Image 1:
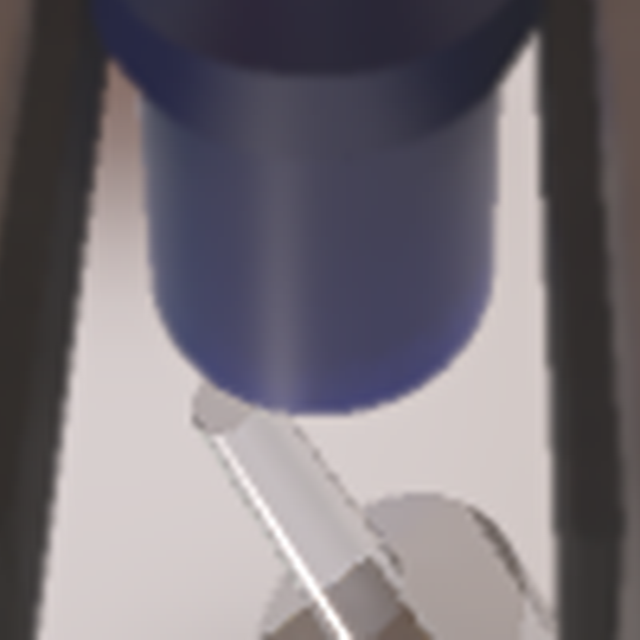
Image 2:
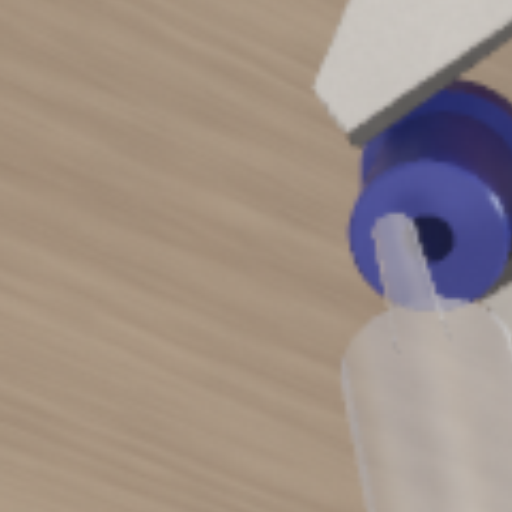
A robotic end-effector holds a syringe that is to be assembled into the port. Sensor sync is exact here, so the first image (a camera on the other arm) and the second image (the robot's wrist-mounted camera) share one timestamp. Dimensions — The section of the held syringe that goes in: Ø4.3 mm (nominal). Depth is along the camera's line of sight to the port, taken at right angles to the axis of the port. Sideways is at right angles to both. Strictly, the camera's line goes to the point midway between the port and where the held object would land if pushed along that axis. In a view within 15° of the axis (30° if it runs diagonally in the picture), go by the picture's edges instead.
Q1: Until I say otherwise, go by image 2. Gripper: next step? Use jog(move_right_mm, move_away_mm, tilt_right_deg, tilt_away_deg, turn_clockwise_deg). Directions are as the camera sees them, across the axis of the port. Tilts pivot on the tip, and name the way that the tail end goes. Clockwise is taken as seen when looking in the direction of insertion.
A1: jog(3.0, 2.8, -20, -11, 0)
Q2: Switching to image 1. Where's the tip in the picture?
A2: [227, 398]
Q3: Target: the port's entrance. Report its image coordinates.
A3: [322, 264]
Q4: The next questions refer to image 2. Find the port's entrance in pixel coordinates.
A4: [428, 239]
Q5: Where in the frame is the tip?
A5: [393, 230]
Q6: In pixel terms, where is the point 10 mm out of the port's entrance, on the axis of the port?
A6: [415, 280]
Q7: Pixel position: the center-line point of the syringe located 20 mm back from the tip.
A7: [433, 386]
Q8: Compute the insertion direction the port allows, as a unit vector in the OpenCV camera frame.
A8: [0.01, -0.35, 0.94]
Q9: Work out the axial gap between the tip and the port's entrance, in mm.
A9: 8.1
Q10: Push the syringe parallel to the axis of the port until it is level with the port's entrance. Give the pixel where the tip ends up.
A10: [405, 198]
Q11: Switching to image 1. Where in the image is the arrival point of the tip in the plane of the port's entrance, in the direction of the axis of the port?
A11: [221, 277]
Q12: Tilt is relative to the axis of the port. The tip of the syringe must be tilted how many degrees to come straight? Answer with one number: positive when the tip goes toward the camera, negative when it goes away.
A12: +4°
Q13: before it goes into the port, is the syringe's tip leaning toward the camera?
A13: no
